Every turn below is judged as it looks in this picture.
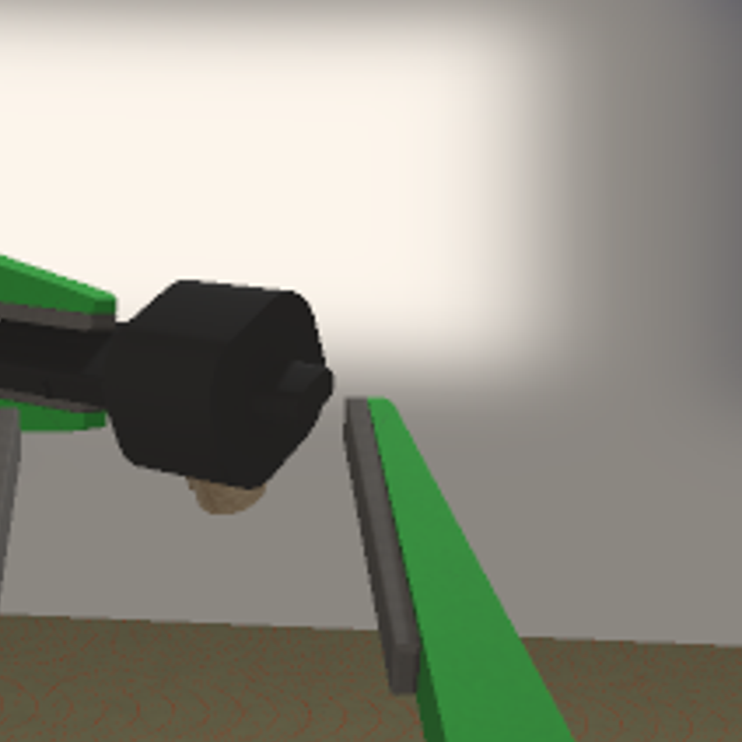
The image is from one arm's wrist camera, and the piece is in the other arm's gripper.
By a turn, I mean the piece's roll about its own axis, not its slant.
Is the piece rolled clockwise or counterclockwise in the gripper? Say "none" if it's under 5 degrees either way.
counterclockwise
